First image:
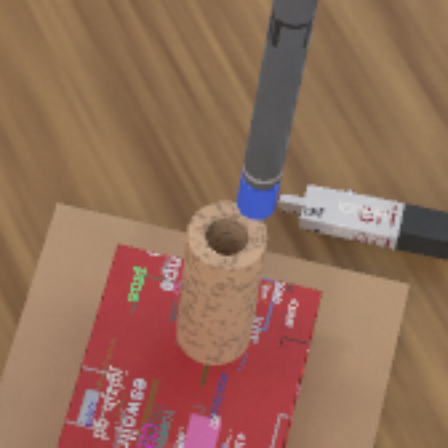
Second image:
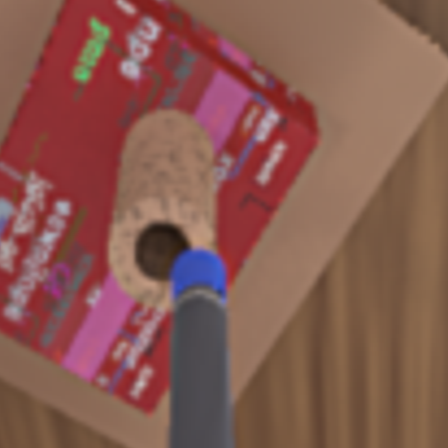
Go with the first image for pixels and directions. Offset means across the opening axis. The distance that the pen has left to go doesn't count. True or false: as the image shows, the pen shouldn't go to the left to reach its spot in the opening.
False
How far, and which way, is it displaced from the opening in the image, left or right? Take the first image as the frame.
5.3 mm right
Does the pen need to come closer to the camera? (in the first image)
Yes.
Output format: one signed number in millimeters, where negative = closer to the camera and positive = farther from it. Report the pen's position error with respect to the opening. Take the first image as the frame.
3.2
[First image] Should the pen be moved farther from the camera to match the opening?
No
